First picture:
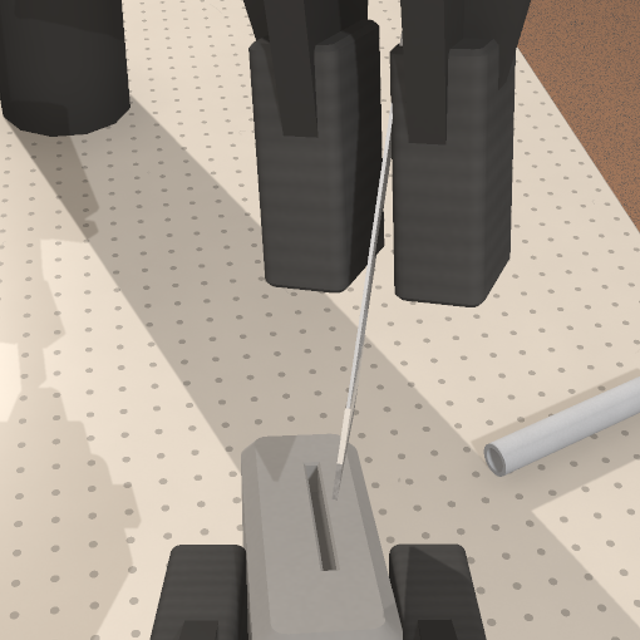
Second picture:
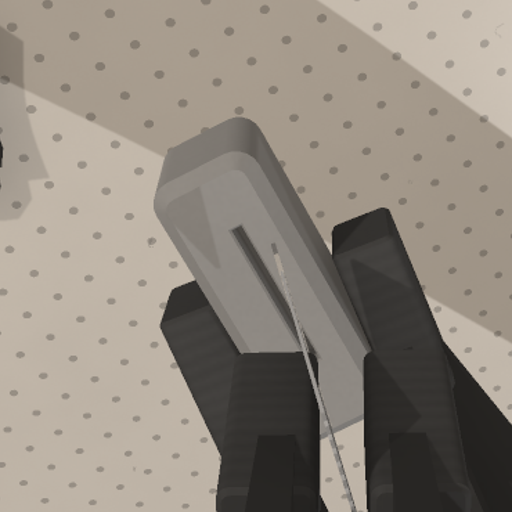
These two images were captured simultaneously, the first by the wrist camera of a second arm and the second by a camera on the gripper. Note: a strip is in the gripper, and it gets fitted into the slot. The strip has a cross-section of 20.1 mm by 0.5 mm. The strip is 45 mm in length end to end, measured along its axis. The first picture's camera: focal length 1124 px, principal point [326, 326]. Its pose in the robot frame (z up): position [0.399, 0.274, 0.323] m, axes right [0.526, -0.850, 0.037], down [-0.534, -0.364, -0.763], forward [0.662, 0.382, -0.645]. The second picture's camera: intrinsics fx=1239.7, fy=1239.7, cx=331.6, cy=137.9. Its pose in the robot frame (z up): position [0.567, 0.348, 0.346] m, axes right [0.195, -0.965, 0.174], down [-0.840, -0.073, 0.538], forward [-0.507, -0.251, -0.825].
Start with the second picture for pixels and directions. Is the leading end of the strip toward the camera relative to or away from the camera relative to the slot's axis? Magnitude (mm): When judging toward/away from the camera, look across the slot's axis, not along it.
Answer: 1 mm toward
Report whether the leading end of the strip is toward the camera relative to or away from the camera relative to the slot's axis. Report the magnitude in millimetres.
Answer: 1 mm toward
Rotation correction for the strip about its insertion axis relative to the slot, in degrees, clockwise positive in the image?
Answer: -12
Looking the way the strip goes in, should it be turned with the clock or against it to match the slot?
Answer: Against it
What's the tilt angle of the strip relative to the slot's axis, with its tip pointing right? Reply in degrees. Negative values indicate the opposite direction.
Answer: -5
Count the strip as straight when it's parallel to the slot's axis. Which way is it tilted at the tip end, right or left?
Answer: left
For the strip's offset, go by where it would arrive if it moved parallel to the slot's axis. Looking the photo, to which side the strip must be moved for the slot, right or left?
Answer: Left
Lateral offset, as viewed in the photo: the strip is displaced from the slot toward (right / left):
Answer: Right
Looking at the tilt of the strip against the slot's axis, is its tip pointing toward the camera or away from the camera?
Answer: Away
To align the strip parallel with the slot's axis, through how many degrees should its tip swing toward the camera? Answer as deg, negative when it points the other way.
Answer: +5
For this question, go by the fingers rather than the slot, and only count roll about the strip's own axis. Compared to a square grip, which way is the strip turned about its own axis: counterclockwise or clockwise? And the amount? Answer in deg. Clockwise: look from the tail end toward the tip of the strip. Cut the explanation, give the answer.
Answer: 15 degrees counterclockwise
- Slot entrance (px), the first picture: [320, 512]
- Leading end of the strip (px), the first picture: [343, 453]
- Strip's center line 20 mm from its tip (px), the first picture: [369, 278]
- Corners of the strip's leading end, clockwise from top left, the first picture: [348, 415], [353, 416], [337, 498], [332, 497]
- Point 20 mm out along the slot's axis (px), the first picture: [321, 346]
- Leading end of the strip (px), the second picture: [296, 319]
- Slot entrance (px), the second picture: [276, 296]
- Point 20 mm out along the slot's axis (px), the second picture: [276, 374]
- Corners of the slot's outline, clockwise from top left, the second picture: [231, 231], [241, 226], [319, 359], [310, 364]
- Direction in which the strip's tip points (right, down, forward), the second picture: [-0.14, -0.23, 0.96]
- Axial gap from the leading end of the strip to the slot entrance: 8 mm
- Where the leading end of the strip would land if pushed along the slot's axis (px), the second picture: [295, 292]
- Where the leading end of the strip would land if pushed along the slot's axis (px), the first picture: [342, 514]
